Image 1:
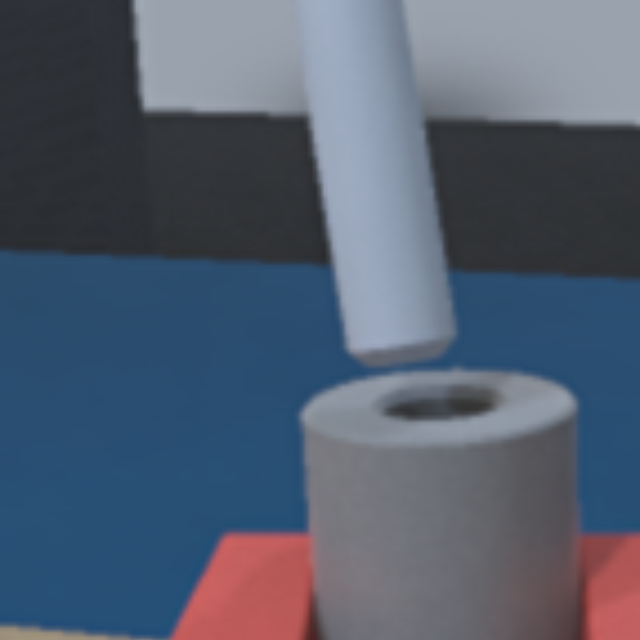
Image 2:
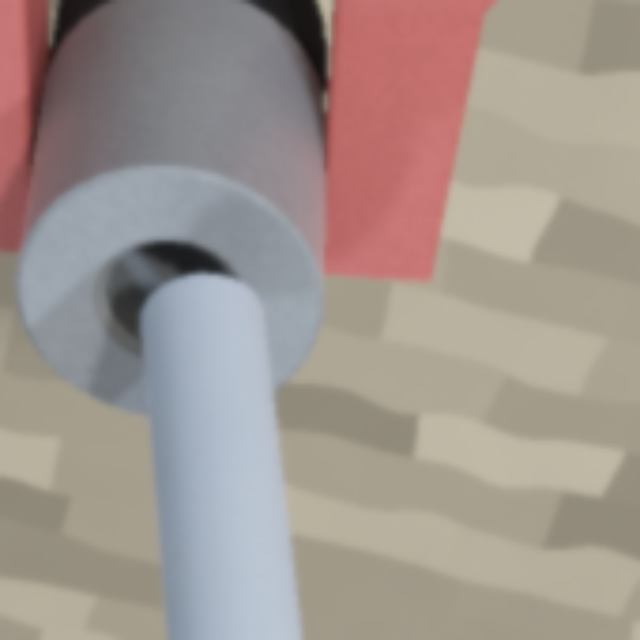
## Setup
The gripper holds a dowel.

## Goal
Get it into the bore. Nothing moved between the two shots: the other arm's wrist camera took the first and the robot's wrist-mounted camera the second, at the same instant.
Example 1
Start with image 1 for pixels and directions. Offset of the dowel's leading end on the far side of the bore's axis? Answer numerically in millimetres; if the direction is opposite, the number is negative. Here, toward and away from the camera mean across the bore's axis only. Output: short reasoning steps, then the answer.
Image 1: tip at (405, 361), bore at (439, 402)
Image 2: tip at (200, 302), bore at (169, 303)
Let g be the gap along the axis, d the offset away from image 1's camera, and s the offset to the right in image 1
s ≈ -2.5 mm
In image 1 it looks 3.3 mm out along the axis: 0.97 g + 0.26 d = 3.3
In image 2 it looks -0.3 mm out along the axis: 0.61 g + 0.79 d + 0.09 s = -0.3
Solving: g = 4.3 mm, d = -3.4 mm
Final answer: -3.4
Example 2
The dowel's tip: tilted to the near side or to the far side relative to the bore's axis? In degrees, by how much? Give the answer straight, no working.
10° to the near side
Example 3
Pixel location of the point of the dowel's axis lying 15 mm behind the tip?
(374, 171)
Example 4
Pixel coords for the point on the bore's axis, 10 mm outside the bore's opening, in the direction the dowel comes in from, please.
(433, 281)
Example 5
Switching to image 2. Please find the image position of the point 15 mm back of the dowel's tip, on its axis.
(217, 473)
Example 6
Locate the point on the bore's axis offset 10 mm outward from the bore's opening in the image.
(162, 393)
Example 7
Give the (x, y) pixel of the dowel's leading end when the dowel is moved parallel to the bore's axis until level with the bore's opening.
(203, 264)
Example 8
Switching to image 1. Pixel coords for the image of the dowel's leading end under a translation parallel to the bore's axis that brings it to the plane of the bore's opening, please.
(408, 414)
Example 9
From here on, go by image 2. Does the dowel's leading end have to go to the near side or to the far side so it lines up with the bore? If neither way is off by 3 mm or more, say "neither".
Far side
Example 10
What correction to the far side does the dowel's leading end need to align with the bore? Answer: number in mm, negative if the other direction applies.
+3.7
